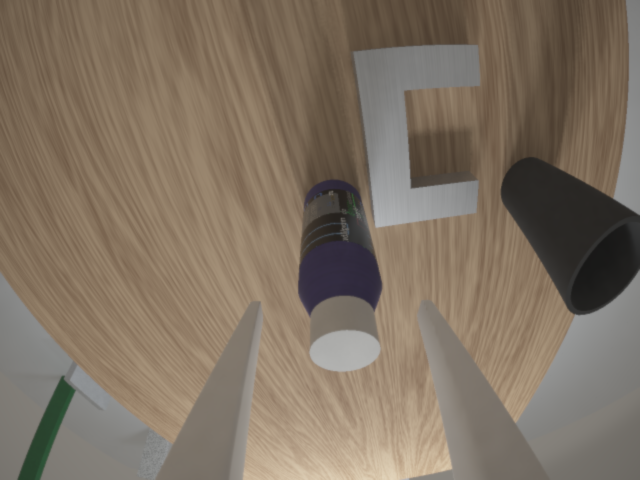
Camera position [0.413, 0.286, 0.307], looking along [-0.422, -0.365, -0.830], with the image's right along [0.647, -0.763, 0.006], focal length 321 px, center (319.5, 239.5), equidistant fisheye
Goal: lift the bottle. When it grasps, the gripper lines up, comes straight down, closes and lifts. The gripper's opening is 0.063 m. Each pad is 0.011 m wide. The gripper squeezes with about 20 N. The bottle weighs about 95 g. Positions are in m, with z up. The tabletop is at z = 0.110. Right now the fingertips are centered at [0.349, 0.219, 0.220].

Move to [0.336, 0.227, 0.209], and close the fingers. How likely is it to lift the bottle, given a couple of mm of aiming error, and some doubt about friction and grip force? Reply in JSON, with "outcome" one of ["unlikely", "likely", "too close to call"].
{"outcome": "too close to call"}
